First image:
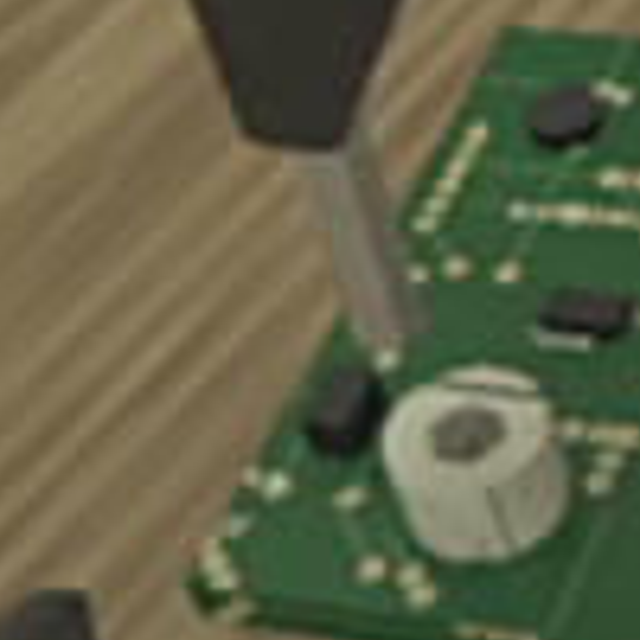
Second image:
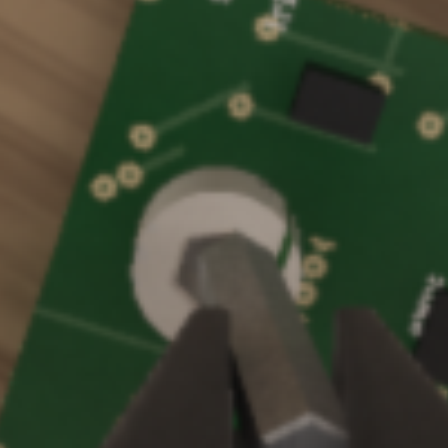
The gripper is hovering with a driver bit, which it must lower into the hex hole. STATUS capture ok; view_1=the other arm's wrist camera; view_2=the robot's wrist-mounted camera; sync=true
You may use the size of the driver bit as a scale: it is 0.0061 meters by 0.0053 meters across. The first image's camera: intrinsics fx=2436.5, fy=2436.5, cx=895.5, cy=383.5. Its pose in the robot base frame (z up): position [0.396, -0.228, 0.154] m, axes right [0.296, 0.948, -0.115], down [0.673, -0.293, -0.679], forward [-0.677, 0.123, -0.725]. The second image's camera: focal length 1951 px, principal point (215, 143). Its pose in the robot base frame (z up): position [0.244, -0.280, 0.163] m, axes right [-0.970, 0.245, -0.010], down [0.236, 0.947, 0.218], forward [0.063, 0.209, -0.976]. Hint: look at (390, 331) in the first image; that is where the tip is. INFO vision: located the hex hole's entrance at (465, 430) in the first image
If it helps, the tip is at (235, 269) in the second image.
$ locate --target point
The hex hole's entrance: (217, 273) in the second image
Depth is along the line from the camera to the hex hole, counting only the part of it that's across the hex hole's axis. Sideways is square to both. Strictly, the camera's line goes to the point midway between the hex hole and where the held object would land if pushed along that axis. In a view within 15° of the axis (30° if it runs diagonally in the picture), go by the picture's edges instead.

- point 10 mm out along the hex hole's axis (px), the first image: (433, 343)
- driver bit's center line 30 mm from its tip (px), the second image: (289, 417)
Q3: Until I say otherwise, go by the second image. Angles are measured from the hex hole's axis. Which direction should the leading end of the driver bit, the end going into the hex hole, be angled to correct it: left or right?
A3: right
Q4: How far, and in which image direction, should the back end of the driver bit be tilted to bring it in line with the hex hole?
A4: 6° to the left
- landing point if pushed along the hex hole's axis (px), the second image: (235, 232)
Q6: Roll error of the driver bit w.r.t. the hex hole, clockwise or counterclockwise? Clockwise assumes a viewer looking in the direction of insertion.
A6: counterclockwise
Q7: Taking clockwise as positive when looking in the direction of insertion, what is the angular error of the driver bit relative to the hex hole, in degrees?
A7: -16°
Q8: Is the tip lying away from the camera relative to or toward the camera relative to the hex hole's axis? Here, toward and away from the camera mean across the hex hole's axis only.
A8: toward
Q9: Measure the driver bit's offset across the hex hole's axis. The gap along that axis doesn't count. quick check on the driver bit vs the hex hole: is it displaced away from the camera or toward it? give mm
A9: toward the camera, 3 mm
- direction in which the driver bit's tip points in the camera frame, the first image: [0.11, 0.75, 0.65]
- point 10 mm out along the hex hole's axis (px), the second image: (215, 311)
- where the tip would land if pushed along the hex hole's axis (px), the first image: (424, 422)
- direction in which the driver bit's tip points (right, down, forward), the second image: [-0.10, -0.23, 0.97]
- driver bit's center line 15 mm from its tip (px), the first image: (340, 174)
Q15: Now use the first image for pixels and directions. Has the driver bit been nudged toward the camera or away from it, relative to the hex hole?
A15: Away from it
